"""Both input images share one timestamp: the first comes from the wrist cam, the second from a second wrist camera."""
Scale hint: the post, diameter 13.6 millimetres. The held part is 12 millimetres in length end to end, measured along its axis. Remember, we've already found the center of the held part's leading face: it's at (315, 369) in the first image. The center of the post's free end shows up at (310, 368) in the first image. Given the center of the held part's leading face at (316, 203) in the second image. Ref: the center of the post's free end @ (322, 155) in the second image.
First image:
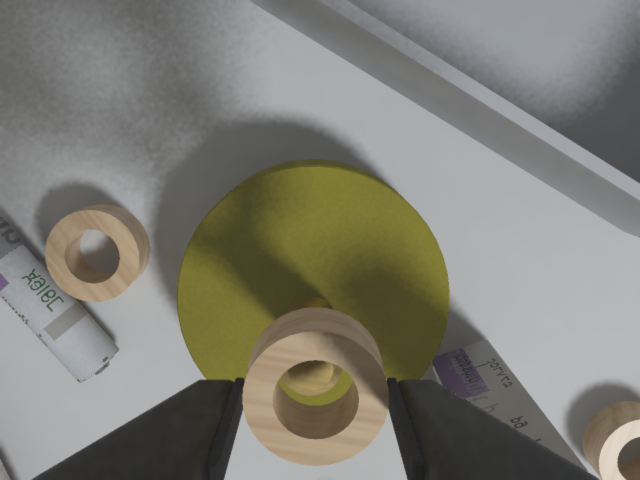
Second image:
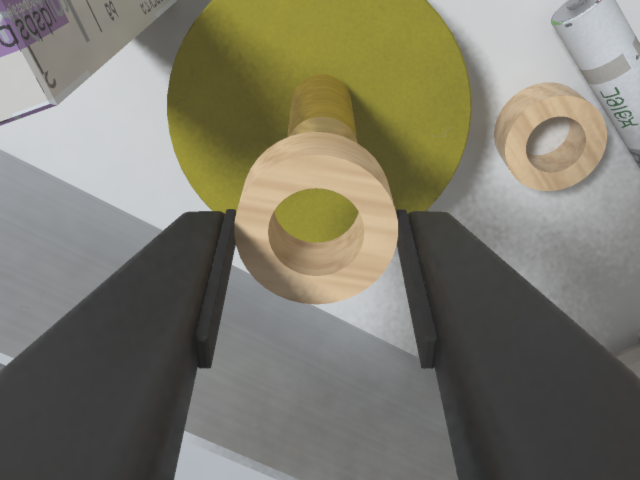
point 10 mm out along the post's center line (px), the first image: (310, 387)
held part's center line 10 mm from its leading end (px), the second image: (316, 226)
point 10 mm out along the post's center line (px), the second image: (322, 176)
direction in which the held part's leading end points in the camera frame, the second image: [0.00, -0.42, 0.91]
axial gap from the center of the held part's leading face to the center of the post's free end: 11.6 mm
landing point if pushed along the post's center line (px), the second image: (316, 177)
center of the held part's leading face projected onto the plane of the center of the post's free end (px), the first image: (315, 349)
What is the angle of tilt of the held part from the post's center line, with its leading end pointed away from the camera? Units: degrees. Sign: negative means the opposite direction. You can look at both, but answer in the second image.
+3
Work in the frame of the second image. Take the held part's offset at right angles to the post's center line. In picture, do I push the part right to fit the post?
Yes
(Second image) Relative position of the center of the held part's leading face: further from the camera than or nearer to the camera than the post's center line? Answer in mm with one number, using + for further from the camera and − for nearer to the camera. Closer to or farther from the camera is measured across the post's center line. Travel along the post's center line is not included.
+4.3
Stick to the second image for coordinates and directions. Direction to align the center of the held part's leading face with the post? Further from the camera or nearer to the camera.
nearer
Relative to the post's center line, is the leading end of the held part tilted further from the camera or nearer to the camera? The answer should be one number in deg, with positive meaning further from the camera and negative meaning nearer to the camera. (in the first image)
-3
